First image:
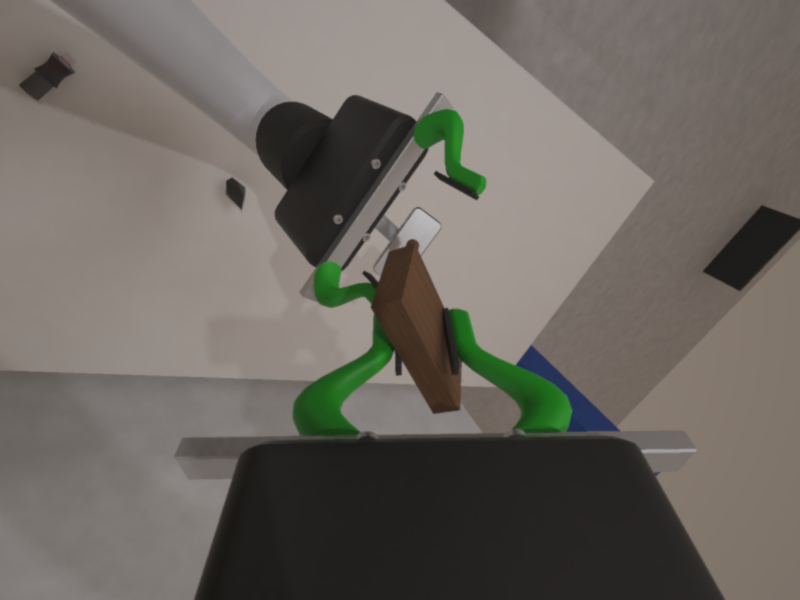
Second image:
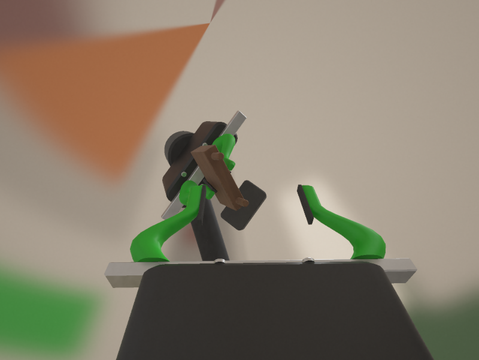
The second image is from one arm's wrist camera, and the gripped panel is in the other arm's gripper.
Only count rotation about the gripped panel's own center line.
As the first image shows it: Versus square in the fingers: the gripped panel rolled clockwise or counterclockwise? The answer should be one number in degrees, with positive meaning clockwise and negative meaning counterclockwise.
-25
